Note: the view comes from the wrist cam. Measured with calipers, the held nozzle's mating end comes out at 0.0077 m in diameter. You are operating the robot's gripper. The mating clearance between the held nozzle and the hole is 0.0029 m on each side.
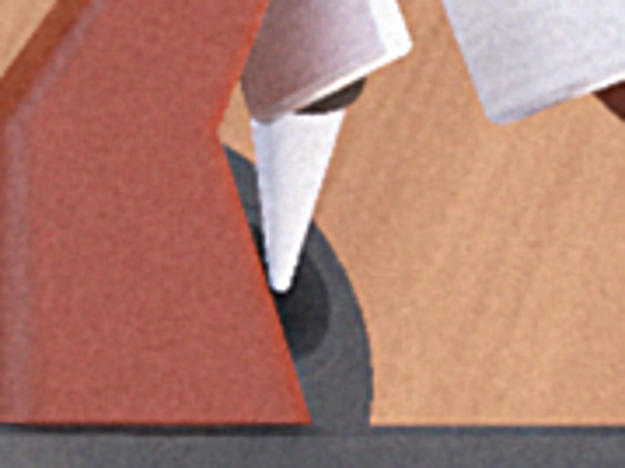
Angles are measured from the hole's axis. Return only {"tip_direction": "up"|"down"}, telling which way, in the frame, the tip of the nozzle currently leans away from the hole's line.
{"tip_direction": "down"}
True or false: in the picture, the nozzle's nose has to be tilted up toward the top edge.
True
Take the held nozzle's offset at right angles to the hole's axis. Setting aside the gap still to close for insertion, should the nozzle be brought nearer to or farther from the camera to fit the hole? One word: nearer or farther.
nearer
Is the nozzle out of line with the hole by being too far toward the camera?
No
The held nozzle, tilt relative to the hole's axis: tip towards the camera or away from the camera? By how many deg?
6.0 degrees away
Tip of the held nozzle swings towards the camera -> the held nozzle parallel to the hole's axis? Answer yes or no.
Yes
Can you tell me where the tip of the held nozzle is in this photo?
[278, 282]
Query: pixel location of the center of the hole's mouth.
[258, 292]
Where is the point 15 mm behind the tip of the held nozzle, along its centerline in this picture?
[285, 207]
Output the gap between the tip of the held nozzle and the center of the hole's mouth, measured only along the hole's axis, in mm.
3.8
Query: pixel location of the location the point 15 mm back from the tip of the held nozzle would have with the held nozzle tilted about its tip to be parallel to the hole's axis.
[337, 266]
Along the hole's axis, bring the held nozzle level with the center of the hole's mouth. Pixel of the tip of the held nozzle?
[265, 285]
